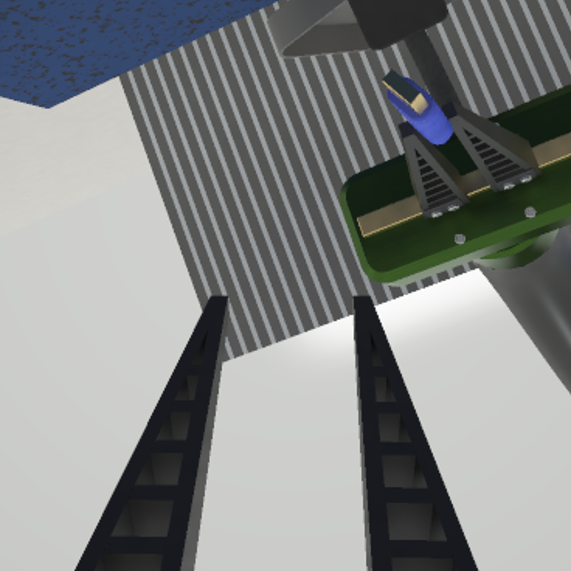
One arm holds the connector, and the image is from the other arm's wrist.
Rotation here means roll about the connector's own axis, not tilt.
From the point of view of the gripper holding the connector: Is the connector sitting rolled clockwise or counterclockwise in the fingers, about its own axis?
clockwise

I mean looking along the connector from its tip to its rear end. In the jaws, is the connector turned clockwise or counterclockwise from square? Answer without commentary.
counterclockwise

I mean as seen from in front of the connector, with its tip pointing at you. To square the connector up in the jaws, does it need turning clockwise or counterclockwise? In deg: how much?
clockwise, 26.3 degrees

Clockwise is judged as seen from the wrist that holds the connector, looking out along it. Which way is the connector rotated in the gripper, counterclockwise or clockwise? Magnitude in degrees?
clockwise, 26.3 degrees
